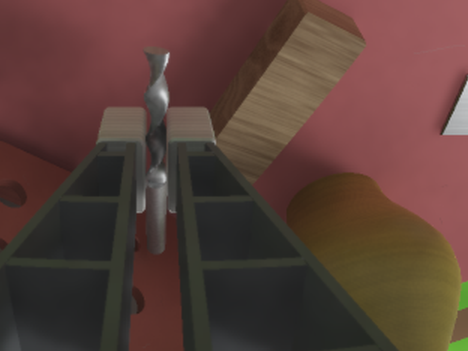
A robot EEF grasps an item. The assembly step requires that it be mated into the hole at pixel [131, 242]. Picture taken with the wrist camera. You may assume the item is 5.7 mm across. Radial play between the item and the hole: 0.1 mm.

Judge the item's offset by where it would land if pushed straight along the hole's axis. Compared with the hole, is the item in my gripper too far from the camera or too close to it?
It's too far from the camera.
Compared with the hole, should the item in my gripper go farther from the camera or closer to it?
It should go closer to the camera.
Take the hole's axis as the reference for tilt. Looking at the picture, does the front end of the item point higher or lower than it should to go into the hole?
lower
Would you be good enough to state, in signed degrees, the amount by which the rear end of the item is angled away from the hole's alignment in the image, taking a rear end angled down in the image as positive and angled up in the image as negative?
-24°
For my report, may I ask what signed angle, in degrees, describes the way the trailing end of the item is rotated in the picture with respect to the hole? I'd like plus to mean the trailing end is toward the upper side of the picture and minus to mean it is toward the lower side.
+24°
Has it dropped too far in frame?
Yes
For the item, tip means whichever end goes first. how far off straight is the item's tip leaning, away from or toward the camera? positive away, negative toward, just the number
+25°
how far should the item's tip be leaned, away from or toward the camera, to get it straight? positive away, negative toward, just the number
-25°
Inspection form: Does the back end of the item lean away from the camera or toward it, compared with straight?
The back end leans 25° toward the camera.
